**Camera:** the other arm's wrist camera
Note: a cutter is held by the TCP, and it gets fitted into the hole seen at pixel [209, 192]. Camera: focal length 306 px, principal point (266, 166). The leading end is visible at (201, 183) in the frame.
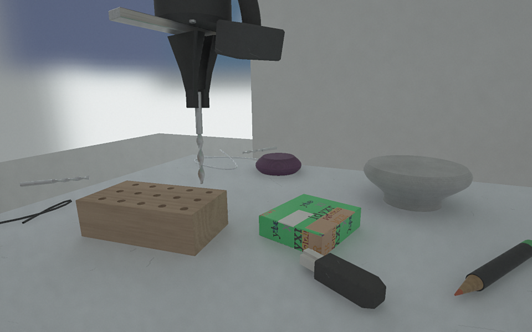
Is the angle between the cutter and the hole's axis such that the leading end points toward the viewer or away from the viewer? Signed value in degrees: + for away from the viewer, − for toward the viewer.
-3

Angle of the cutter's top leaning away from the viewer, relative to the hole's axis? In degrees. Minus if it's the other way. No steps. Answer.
3

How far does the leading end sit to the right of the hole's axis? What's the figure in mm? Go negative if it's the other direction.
-5.9

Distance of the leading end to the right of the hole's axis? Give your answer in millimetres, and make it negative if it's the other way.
-5.9

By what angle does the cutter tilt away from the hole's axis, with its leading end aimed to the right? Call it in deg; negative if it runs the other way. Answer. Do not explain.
-1

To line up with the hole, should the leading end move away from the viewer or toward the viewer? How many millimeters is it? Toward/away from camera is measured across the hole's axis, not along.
Hard to tell from this view: probably between 16.0 mm toward and 4.0 mm toward. I'd look again from closer, or from another side.

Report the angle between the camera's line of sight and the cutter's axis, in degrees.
76

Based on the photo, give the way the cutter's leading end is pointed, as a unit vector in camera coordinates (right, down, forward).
[0.00, 0.98, 0.19]

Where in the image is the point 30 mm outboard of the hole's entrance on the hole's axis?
(207, 158)

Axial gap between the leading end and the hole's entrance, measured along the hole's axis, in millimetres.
6.9 mm

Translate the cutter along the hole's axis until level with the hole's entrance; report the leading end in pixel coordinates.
(202, 190)

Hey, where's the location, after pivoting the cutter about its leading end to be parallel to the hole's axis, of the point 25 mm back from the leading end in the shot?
(199, 155)
